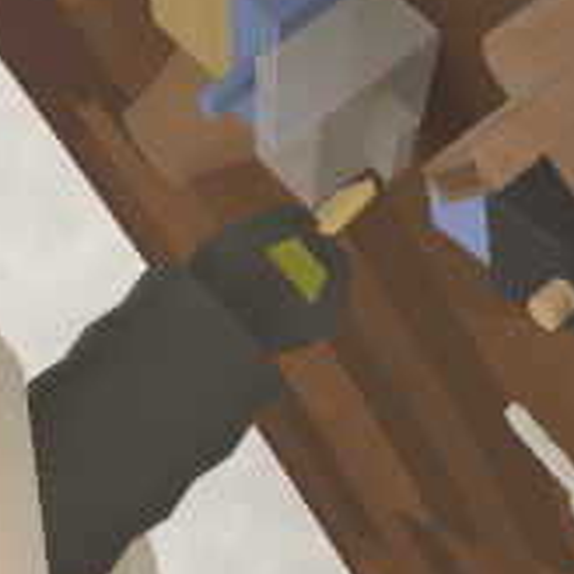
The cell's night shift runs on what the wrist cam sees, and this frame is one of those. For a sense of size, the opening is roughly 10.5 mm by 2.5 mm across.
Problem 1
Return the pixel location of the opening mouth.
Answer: (458, 179)
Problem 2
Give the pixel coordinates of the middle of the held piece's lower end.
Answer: (359, 190)
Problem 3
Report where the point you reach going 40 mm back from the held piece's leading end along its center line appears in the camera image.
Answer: (61, 480)
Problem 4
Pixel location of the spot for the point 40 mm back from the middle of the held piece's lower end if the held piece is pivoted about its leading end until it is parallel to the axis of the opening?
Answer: (29, 443)
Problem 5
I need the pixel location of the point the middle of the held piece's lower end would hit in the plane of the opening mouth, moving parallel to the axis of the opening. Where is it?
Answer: (440, 128)
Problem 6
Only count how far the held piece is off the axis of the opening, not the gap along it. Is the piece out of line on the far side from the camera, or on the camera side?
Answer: On the camera side, 3.7 mm.
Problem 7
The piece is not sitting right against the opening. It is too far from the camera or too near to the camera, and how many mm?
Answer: Too near to the camera, by 3.7 mm.
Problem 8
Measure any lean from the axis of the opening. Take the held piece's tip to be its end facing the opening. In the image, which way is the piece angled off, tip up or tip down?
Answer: Tip up
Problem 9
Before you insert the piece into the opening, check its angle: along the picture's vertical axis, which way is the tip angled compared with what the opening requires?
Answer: Up
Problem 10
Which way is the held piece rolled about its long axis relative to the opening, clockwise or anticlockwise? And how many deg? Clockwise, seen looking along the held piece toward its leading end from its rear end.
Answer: 0°
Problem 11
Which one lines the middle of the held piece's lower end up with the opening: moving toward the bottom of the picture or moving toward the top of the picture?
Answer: down
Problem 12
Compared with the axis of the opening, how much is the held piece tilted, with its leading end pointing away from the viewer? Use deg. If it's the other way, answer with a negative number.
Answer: -1
